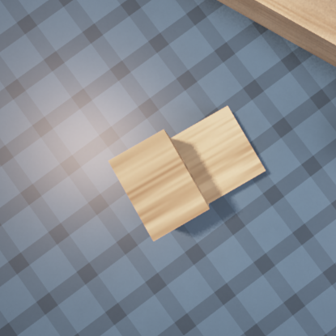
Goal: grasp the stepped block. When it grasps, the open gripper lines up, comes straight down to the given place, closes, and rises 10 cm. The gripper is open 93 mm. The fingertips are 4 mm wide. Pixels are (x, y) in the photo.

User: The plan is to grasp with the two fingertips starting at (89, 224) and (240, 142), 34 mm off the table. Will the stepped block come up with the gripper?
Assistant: Yes
